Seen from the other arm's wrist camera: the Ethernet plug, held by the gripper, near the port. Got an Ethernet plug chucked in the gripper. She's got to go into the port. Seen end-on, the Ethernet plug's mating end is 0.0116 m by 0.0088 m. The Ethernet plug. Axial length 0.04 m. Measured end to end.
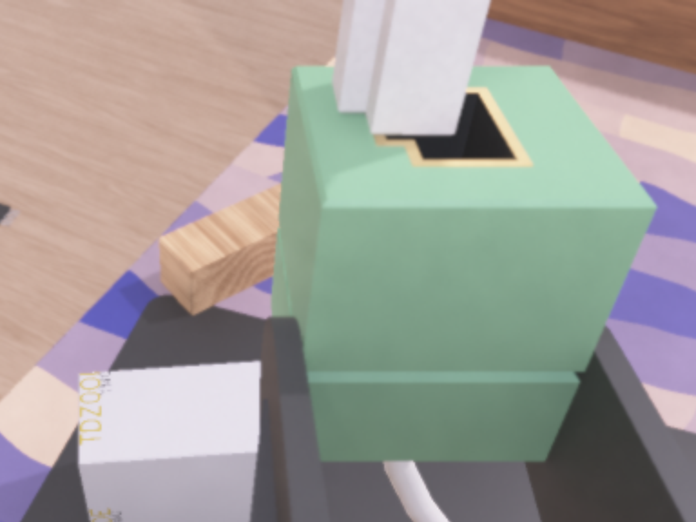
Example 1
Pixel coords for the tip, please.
(400, 99)

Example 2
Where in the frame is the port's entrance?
(452, 124)

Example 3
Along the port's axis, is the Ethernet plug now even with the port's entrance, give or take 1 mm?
yes

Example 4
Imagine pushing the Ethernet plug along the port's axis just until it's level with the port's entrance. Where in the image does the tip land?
(398, 106)

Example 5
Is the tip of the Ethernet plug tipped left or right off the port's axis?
left

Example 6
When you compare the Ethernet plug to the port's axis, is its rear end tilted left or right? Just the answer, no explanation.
right

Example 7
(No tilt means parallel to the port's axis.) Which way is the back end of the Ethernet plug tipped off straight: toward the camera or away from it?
The back end is tipped toward the camera.

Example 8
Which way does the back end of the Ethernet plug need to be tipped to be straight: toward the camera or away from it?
The back end needs to be tipped away from the camera.

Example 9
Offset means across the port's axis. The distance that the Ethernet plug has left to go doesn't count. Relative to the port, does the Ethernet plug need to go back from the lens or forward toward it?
Forward toward the lens, 2.2 mm.

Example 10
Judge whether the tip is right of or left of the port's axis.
left

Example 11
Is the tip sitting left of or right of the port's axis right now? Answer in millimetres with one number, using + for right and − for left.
-4.5
